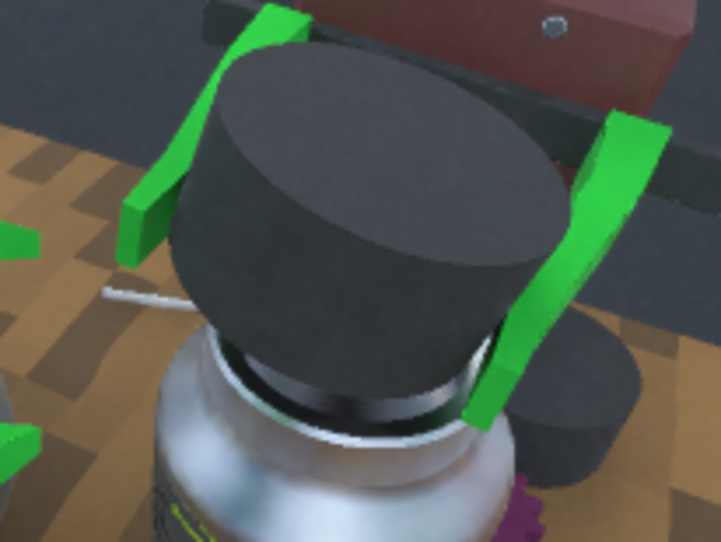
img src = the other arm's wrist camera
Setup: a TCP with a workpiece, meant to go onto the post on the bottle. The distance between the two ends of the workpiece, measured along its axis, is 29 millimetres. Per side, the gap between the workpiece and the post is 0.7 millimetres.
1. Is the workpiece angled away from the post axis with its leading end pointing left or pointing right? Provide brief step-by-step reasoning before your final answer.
Leading end at [322, 270]
20 mm back along its center line: [368, 183]
If it were straight, that would be at [339, 177]
The difference has a component of 29.1 px right
At about 6.38 px/mm, that's 29.1 / 6.38 = 4.6 mm
Its tail end leans asin(4.6 / 20) = 13° that way, so its leading end points left
Final answer: left
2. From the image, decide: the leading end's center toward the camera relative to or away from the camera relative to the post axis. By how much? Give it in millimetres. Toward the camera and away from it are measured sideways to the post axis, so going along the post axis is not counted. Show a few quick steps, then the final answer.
Leading end at [322, 270], post at [349, 329]
Gap along the axis ≈ 12.1 mm
Pushed straight on, it lands at [312, 319]
Its miss has a component of 1.4 px away from the camera
Scale that way ≈ 3.7 px/mm
Offset = 1.4 / 3.7 = 0.4 mm
Final answer: away, 0.4 mm
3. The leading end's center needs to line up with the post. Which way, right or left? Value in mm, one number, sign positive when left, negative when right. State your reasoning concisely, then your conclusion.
Leading end at [322, 270], post at [349, 329]
Gap along the axis ≈ 12.1 mm
Pushed straight on, it lands at [312, 319]
Its miss has a component of 38.1 px left
Scale that way ≈ 5.59 px/mm
Offset = 38.1 / 5.59 = 6.8 mm
Final answer: -6.8
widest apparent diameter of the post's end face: 284 px
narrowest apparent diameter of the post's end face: 188 px
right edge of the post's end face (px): [493, 360]
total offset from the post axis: 6.8 mm
